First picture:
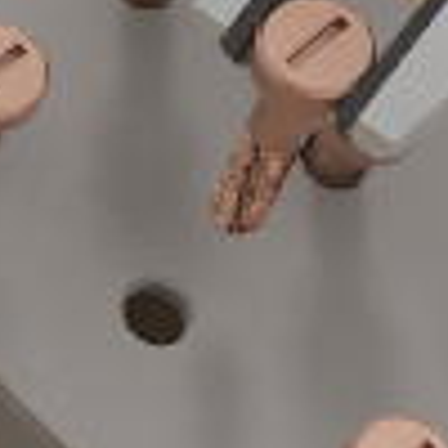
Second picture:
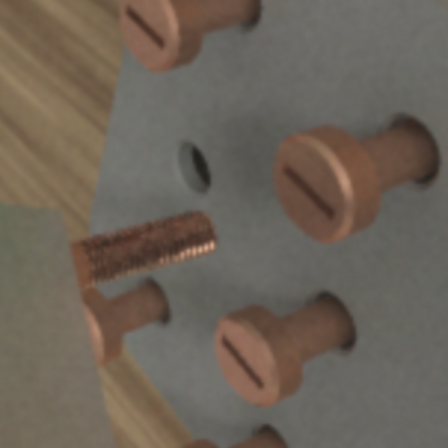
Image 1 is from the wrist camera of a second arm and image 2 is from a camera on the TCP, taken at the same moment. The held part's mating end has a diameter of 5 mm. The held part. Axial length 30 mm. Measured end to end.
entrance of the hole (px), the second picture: [190, 169]
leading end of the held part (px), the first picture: [236, 213]
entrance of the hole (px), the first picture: [158, 312]
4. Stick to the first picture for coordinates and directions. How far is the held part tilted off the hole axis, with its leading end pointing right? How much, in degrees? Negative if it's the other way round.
5.8
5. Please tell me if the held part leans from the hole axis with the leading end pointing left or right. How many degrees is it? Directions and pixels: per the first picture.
right, 5.8°
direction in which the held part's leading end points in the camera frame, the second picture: [0.89, -0.17, 0.42]
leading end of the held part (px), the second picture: [203, 231]
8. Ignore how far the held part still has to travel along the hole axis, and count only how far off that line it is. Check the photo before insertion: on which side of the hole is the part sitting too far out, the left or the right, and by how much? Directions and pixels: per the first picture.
The right, 6 mm
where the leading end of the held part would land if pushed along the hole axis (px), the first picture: [217, 238]
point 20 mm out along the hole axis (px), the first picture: [228, 221]
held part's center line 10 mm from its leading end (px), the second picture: [126, 252]
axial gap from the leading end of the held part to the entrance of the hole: 6 mm
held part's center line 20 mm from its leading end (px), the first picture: [288, 104]
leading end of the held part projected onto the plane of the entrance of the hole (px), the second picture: [245, 215]
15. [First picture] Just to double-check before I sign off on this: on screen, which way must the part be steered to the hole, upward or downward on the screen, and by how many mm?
Downward, 7 mm
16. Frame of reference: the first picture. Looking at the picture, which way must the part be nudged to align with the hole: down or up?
Down
